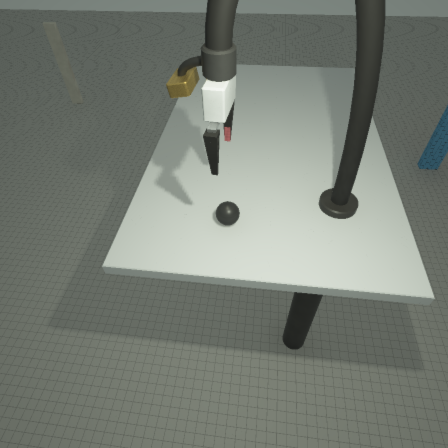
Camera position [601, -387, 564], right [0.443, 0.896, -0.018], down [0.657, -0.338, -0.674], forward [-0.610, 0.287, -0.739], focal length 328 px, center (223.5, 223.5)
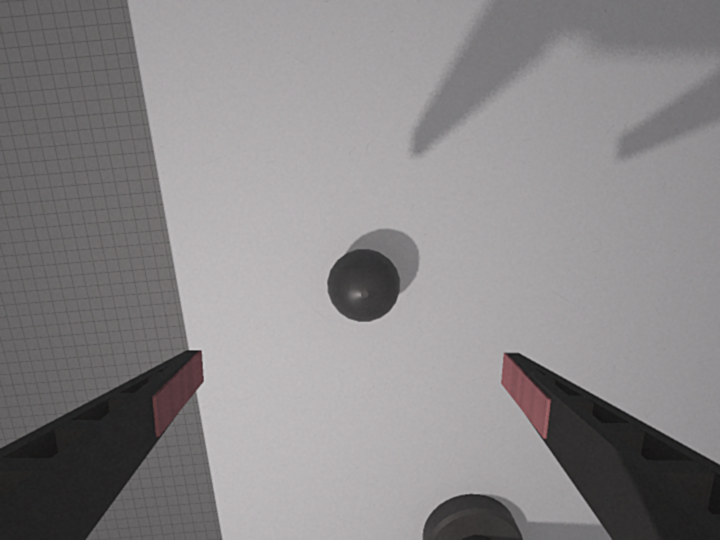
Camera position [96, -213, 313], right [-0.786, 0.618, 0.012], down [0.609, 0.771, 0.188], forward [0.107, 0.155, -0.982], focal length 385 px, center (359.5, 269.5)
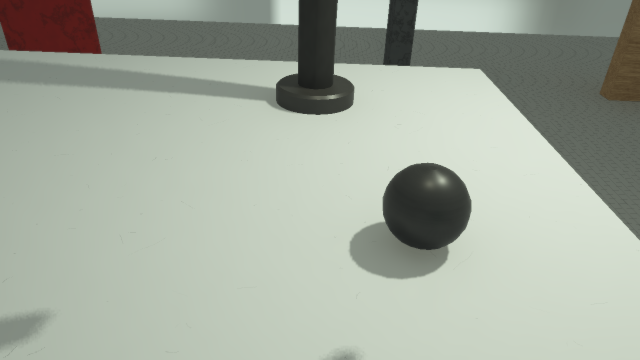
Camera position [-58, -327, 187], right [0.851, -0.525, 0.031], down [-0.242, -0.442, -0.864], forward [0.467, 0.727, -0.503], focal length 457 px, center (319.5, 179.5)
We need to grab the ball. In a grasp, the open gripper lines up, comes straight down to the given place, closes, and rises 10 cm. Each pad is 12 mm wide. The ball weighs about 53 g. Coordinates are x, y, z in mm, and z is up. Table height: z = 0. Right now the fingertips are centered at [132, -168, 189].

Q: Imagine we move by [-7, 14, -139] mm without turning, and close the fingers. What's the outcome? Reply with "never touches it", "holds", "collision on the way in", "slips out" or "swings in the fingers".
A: slips out

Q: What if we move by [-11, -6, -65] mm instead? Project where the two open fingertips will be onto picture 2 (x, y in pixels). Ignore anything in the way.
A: [261, 289] and [465, 291]

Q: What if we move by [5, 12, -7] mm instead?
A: [221, 388] and [500, 390]
